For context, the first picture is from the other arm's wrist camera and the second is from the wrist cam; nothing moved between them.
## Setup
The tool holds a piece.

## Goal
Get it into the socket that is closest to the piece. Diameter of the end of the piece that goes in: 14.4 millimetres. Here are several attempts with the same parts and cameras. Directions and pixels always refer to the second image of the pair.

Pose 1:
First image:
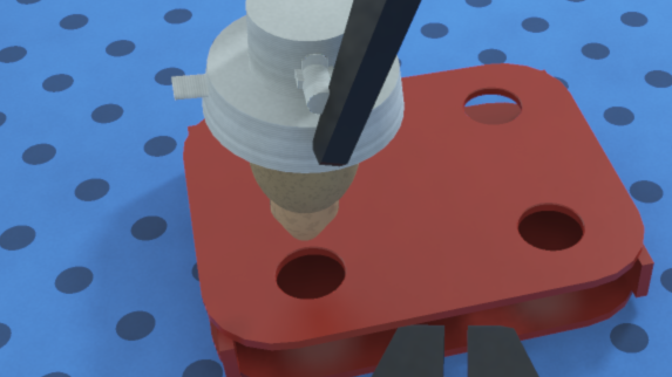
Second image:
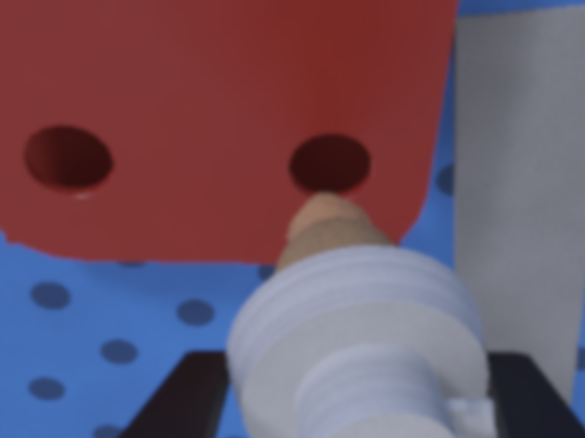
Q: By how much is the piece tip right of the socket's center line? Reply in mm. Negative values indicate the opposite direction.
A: -1.7
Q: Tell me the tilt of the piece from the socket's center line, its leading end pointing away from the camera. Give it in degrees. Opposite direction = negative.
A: 4
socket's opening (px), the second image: (331, 169)
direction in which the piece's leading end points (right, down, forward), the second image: [-0.16, -0.60, 0.78]
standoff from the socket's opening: 11.8 mm

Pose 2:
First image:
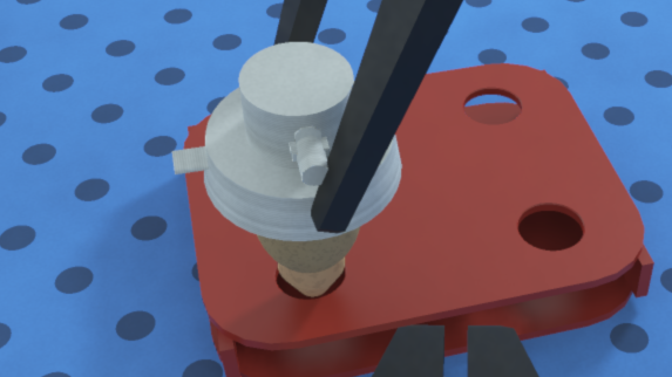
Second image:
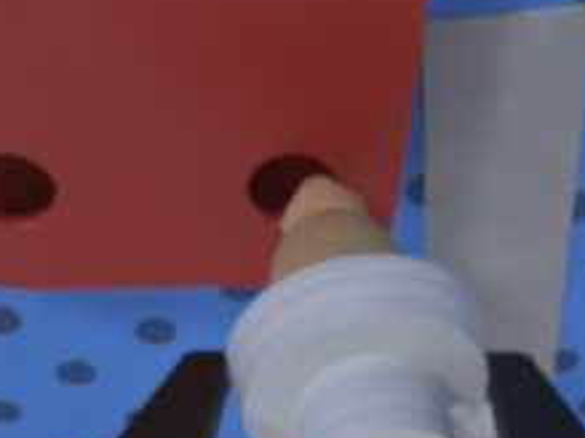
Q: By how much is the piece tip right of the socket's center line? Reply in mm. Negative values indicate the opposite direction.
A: 4.3
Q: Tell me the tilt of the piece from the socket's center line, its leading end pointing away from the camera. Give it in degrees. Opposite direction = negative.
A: 1
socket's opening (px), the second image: (292, 189)
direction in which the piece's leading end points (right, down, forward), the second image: [-0.19, -0.68, 0.71]
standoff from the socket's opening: 0.4 mm

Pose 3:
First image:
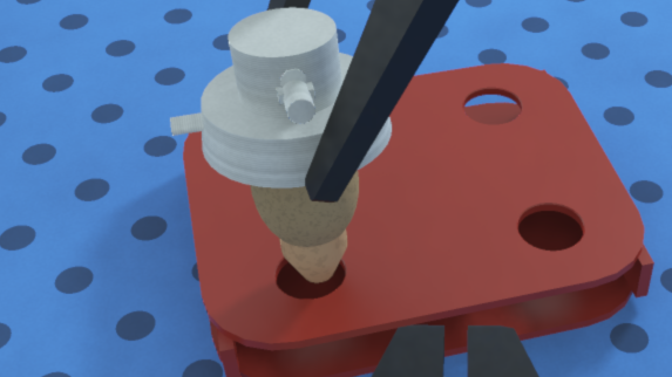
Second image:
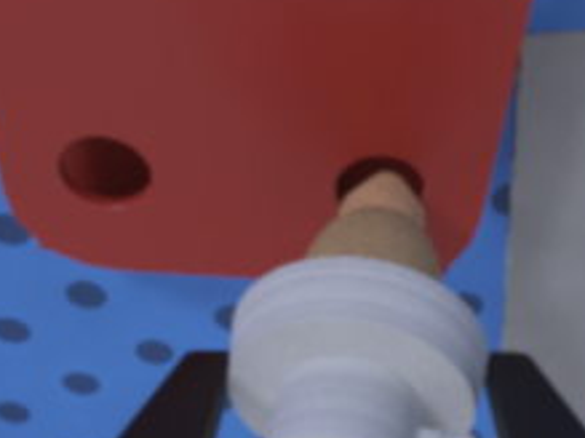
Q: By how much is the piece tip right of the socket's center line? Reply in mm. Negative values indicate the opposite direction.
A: 1.5
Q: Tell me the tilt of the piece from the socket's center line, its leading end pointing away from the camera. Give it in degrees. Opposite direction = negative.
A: 0
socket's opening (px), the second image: (379, 191)
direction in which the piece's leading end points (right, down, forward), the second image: [0.13, -0.70, 0.70]
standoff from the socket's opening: 0.6 mm

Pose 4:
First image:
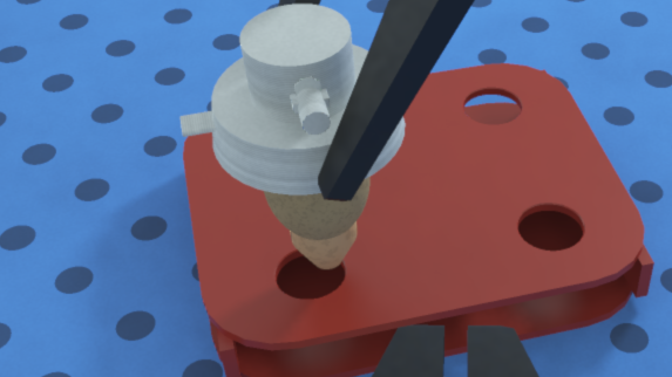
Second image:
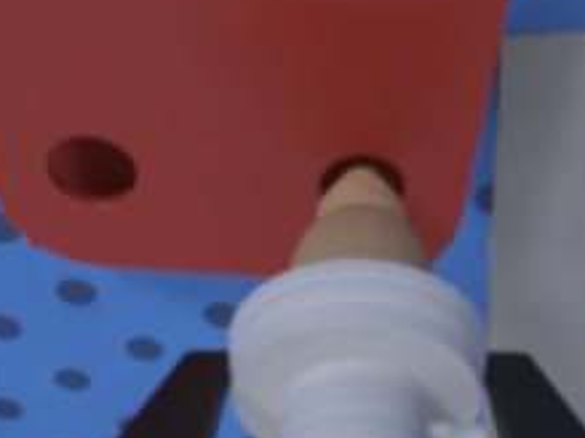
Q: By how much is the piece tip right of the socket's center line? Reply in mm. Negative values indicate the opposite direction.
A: -0.1
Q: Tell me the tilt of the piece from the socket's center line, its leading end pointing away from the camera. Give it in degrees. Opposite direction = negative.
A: -1
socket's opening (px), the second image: (362, 190)
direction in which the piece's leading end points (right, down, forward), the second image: [0.01, -0.72, 0.69]
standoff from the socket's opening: 2.8 mm
